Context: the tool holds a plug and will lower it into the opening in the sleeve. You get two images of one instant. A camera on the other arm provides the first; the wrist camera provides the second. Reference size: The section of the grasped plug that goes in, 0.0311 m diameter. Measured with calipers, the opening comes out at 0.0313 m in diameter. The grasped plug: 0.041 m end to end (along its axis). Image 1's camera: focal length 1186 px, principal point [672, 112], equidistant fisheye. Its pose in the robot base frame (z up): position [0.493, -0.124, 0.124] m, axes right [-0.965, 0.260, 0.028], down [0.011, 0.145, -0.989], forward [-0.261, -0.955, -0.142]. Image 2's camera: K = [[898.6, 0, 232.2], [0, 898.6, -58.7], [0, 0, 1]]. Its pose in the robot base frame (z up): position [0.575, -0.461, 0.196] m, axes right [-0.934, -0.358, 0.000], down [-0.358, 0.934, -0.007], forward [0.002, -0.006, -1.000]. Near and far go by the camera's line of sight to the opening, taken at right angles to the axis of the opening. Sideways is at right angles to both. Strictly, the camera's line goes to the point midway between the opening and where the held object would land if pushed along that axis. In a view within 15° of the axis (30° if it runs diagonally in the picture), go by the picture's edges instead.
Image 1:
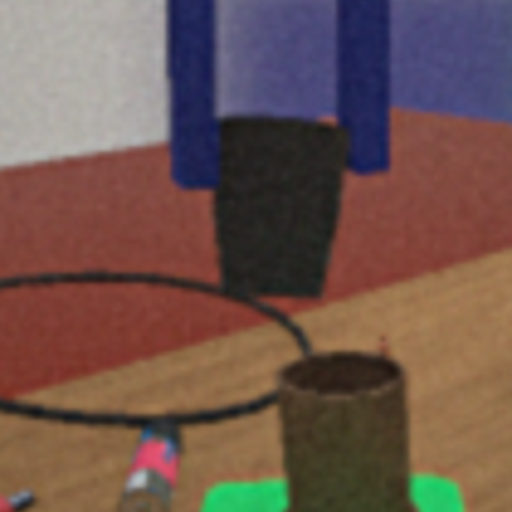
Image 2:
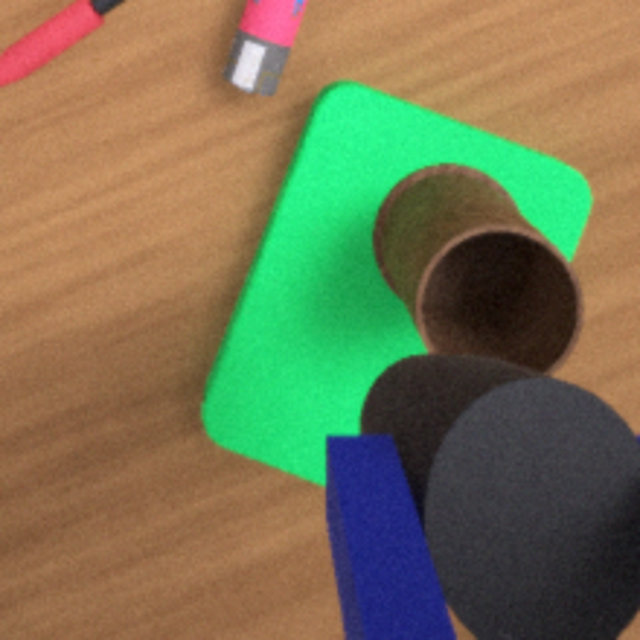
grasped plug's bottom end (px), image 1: [271, 296]
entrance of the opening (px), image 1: [341, 372]
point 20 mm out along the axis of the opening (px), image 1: [337, 297]
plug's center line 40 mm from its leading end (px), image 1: [281, 127]
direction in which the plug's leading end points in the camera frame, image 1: [-0.03, 0.99, -0.15]
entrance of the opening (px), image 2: [500, 308]
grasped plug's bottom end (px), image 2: [426, 429]
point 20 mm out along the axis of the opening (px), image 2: [533, 353]
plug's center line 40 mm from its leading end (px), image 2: [543, 515]
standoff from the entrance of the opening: 25.9 mm
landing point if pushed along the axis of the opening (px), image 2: [398, 360]
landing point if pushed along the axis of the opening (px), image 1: [278, 398]

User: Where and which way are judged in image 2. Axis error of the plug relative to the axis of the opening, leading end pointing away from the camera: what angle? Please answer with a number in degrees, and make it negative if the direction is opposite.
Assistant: 7

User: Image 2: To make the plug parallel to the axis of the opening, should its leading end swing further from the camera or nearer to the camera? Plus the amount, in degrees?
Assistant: nearer, 7°

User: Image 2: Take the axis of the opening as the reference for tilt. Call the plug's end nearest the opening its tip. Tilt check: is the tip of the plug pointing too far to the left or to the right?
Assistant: left

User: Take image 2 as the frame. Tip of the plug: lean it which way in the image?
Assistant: Right

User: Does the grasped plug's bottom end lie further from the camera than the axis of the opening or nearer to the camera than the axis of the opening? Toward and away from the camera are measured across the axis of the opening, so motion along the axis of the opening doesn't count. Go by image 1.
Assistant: nearer

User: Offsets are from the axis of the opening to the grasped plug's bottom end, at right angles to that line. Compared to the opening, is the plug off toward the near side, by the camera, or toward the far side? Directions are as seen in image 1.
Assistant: Toward the near side, 16.2 mm.
